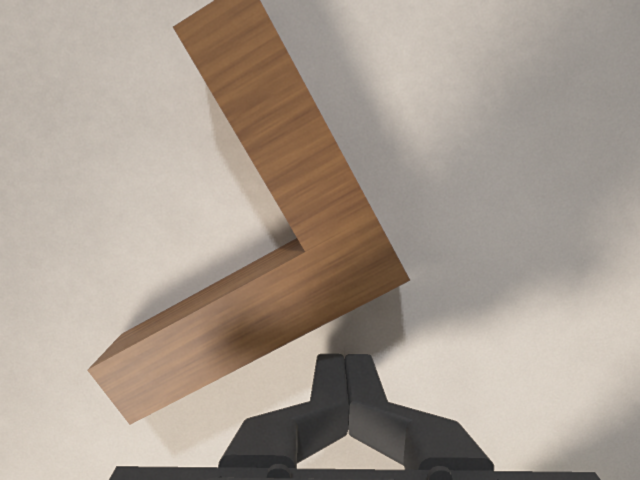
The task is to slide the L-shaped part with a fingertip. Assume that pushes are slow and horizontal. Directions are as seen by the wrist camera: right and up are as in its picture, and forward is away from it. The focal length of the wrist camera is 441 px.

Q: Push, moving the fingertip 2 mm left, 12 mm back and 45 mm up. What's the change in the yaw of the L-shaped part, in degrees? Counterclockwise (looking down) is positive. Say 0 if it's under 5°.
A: 14

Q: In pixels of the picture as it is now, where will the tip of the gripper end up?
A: (338, 234)

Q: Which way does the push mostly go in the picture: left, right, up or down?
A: up

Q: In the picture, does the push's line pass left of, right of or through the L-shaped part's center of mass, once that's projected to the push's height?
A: Right of it
